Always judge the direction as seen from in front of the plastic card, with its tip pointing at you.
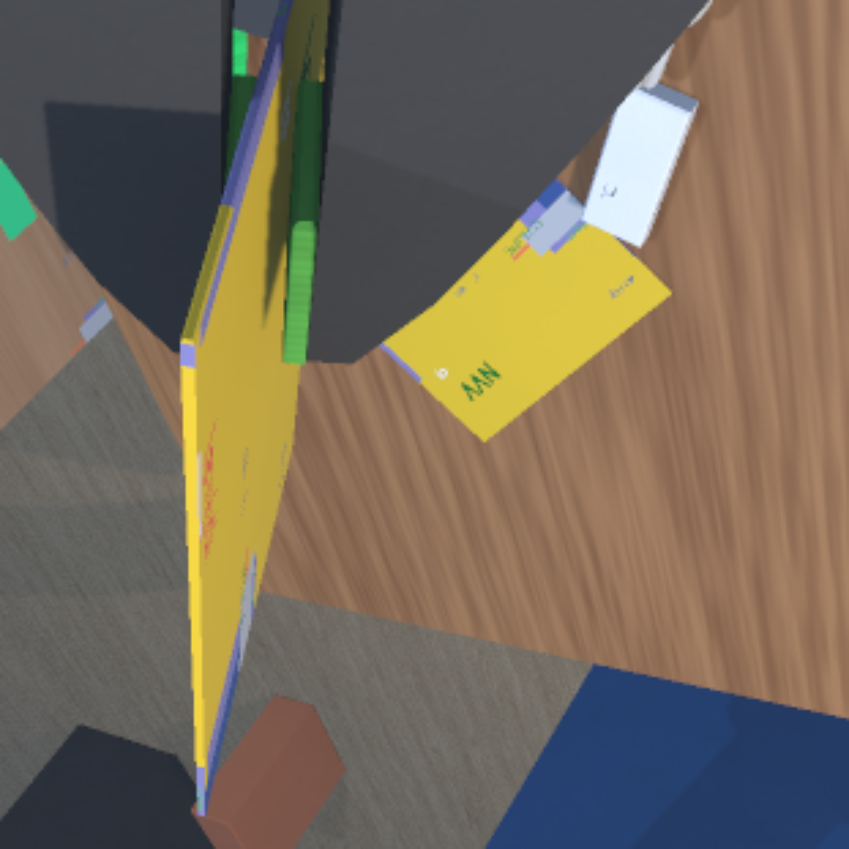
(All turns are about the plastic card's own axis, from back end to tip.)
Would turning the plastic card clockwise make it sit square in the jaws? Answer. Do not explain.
yes
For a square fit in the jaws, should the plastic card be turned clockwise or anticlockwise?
clockwise
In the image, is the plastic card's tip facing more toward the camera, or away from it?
away
